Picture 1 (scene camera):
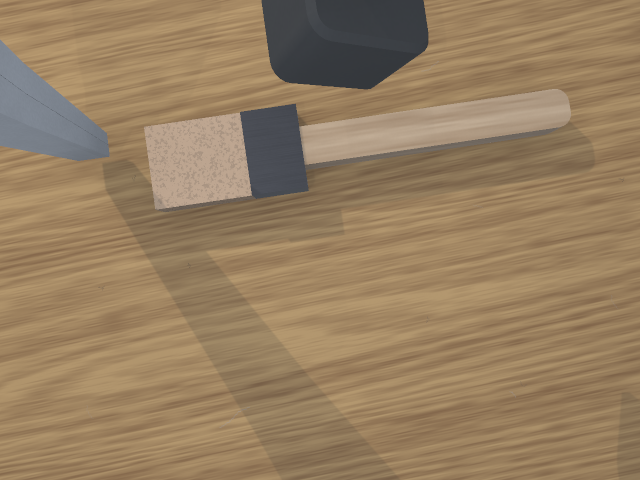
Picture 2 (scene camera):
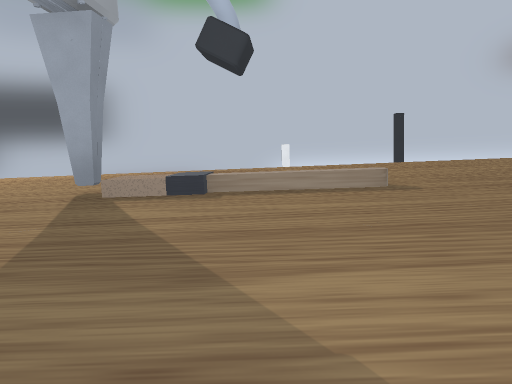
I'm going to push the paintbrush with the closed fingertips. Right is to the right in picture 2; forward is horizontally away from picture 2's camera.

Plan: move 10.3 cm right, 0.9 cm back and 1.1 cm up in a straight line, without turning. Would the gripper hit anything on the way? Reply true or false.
true
